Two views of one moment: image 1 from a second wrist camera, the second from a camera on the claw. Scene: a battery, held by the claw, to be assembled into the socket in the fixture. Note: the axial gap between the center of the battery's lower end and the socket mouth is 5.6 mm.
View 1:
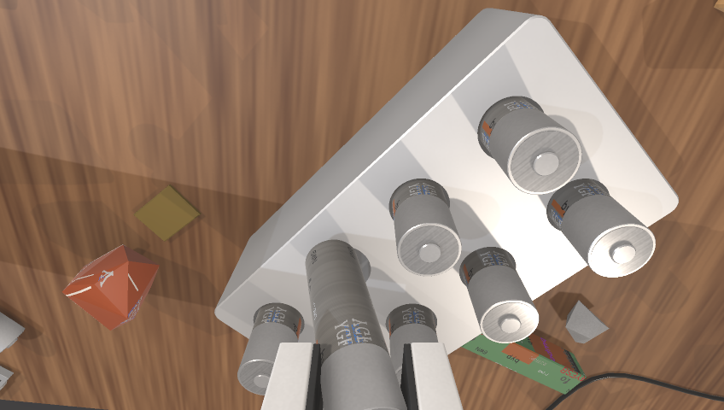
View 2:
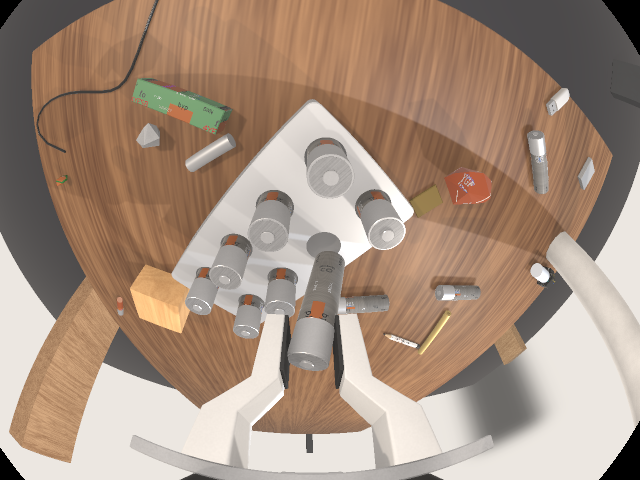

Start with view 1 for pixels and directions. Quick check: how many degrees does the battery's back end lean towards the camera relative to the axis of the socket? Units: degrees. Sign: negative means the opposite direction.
+2
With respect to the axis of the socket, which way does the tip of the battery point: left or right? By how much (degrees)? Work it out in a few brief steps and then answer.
Tip at [331, 261]
50 mm back along its center line: [358, 378]
If it were straight, that would be at [313, 382]
The difference has a component of 43.6 px right
At about 4.1 px/mm, that's 43.6 / 4.1 = 10.6 mm
Its back end leans asin(10.6 / 50) = 12° that way, so its tip points left
Final answer: left, 12°
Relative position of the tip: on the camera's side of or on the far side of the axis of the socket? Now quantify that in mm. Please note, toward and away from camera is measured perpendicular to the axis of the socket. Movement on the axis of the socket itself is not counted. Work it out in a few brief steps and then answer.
View 1: tip at [331, 261], socket at [343, 269]
View 2: tip at [329, 262], socket at [323, 246]
Let g be the gap along the axis, d the offset away from view 1's camera, and s the offset to the right in view 1
s ≈ -4.6 mm
In view 1 it looks -2.5 mm out along the axis: 0.6 g + 0.8 d + 0.02 s = -2.5
In view 2 it looks 9.8 mm out along the axis: 0.61 g - 0.77 d - 0.18 s = 9.8
Solving: g = 5.6 mm, d = -7.2 mm
Final answer: camera's side, 7.2 mm
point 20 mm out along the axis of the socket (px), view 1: [339, 306]
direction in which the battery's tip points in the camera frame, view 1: [-0.20, -0.46, 0.87]
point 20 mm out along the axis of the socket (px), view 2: [325, 269]
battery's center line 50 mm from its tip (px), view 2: [313, 333]
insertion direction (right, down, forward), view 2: [-0.02, -0.58, 0.81]
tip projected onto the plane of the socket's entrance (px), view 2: [329, 256]
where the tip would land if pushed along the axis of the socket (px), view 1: [332, 251]
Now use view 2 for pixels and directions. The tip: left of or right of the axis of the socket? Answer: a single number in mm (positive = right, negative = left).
+2.7
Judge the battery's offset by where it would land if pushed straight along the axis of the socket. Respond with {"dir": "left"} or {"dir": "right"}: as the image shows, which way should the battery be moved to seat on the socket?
{"dir": "left"}
